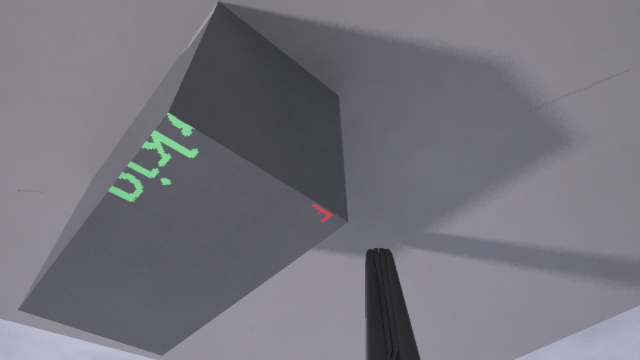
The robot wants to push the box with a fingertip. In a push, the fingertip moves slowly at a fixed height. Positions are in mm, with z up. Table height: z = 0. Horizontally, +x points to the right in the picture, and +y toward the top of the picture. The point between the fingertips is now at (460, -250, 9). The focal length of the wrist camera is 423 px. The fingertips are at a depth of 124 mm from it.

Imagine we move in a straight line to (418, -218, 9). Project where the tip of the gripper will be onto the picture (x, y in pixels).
(216, 174)

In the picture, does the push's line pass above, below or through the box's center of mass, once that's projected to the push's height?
Through it

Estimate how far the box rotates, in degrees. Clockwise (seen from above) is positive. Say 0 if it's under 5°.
0

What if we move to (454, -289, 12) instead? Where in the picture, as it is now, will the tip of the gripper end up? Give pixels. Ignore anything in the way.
(350, 331)

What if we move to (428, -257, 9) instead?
(270, 270)
